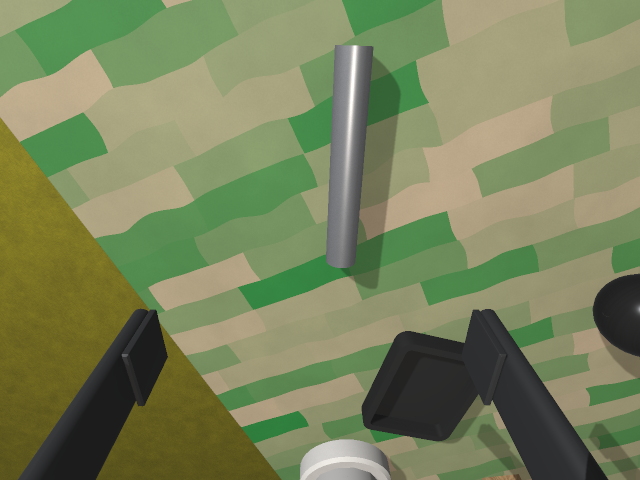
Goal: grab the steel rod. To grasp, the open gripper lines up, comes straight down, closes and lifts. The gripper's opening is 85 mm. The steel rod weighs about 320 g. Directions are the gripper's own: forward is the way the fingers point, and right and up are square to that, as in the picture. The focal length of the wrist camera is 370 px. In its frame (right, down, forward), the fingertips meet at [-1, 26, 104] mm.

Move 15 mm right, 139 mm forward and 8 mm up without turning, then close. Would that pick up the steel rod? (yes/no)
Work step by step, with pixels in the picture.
Open fingertips: [270, 164] and [411, 165]
Their height above the table: 9 mm
Way in: clear.
The fingers overlap it by 11 mm from their tips.
Width at the pads: 19 mm
Once gripped, the pads press on it head-on.
Weight: about 320 g
Center of mass: [346, 167], 1 mm horizontally from the middle of where it's gripped
The pads can hold that.
Answer: yes

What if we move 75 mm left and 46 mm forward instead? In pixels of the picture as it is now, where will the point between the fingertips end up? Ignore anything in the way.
[122, 252]

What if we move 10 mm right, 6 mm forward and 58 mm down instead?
[341, 444]
